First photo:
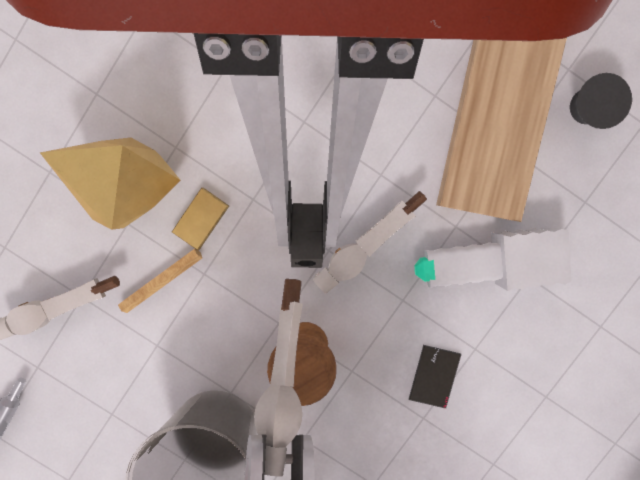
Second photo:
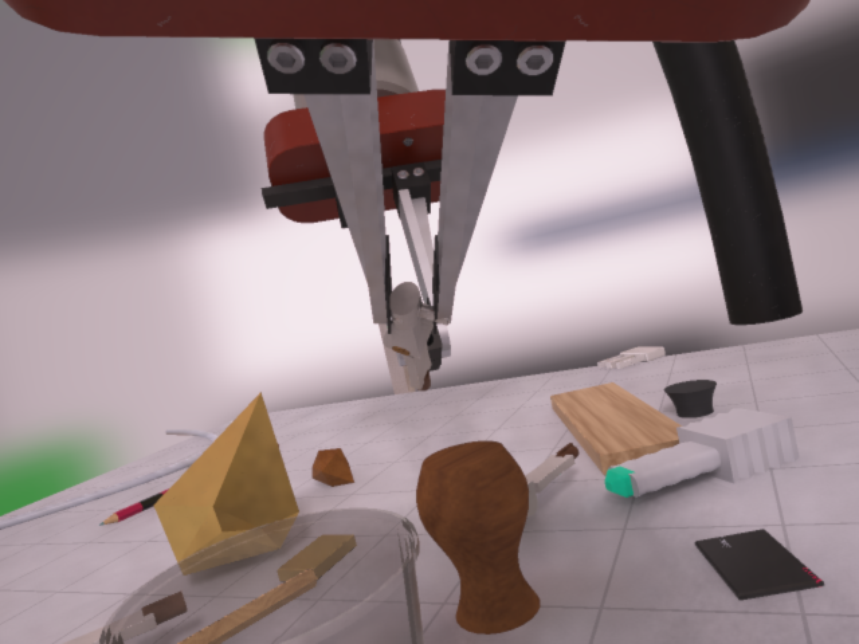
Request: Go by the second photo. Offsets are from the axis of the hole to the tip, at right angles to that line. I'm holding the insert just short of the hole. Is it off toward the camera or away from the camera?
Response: It's off toward the camera.
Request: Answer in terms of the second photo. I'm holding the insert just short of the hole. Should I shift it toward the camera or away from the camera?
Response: I should shift it away from the camera.
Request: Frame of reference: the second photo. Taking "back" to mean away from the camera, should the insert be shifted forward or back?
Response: back
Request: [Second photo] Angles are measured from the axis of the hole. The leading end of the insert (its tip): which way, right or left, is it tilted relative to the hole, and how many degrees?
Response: Right, 5°
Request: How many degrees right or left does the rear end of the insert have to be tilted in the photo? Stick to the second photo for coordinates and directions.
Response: 5° right.
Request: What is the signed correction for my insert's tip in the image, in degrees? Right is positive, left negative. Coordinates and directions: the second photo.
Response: -5°
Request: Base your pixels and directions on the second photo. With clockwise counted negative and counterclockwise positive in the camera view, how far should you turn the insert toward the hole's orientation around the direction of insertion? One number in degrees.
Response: +34°
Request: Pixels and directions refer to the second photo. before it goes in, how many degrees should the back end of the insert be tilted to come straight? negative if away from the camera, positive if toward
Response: -3°
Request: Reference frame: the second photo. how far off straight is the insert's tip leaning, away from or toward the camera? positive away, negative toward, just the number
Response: +3°
